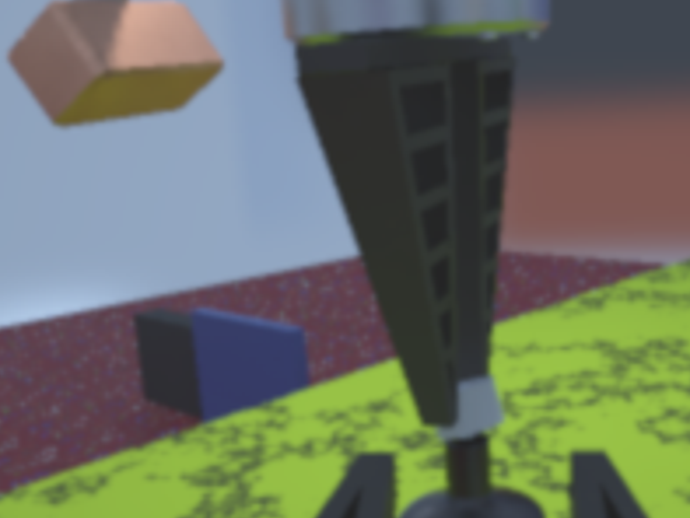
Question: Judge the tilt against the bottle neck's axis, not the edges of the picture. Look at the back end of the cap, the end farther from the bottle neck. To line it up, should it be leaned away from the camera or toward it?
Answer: Toward it
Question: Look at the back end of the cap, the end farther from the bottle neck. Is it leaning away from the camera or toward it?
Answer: Away
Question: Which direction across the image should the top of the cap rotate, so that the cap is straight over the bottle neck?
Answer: Right
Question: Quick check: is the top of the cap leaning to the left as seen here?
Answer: Yes.
